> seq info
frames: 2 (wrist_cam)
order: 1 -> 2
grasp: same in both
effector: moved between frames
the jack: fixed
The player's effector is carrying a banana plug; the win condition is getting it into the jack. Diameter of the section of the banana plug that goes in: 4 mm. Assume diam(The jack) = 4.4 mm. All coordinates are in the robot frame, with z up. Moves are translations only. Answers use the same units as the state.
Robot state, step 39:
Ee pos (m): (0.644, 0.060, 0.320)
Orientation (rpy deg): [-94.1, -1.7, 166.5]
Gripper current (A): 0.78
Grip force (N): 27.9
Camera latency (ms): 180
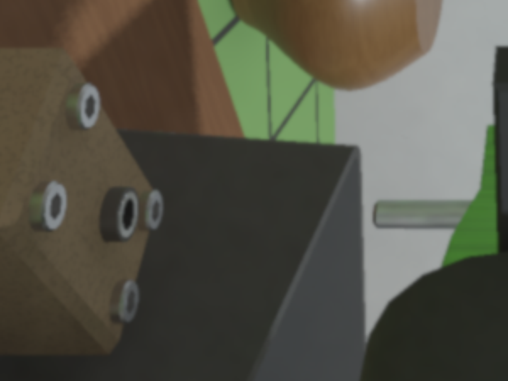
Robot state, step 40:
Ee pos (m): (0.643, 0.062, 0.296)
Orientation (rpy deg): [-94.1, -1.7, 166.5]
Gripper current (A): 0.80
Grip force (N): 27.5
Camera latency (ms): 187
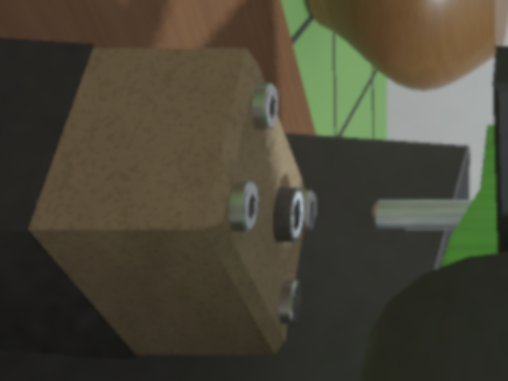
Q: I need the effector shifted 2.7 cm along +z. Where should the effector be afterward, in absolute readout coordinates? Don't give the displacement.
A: (0.643, 0.062, 0.323)
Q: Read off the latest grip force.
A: 27.5 N
